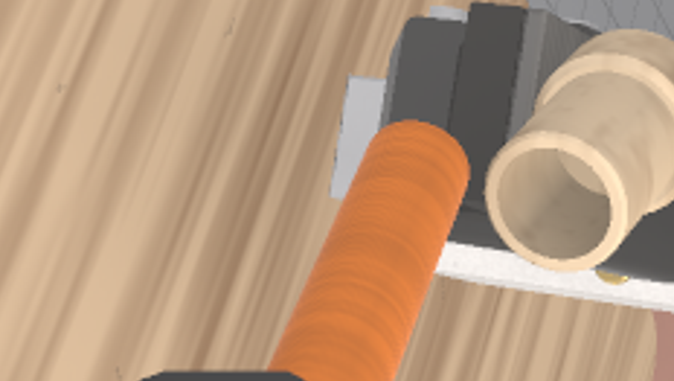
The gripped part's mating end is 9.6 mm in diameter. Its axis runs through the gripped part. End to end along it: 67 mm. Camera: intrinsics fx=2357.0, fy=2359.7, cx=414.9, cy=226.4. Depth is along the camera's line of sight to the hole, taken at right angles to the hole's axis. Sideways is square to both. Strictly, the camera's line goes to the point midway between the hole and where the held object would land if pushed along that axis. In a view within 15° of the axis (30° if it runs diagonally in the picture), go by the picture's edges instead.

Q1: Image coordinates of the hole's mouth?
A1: (553, 204)
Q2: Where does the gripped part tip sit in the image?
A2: (417, 167)
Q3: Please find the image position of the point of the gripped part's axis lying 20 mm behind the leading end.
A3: (365, 292)
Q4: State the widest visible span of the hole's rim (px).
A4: 122
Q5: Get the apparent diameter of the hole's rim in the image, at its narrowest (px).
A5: 103
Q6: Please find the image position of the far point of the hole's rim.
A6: (517, 240)
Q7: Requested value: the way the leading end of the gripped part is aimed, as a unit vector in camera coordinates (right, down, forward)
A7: [0.22, -0.54, 0.81]
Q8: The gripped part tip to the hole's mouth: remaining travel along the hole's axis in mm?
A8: 2 mm
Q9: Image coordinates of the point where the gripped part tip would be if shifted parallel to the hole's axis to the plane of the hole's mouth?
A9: (427, 157)
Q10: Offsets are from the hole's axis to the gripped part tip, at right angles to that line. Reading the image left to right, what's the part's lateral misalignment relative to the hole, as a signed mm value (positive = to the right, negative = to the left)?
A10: -11 mm
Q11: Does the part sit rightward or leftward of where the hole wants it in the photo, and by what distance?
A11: Leftward, 11 mm
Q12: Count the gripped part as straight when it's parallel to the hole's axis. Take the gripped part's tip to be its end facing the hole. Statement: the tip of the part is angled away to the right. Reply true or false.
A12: false
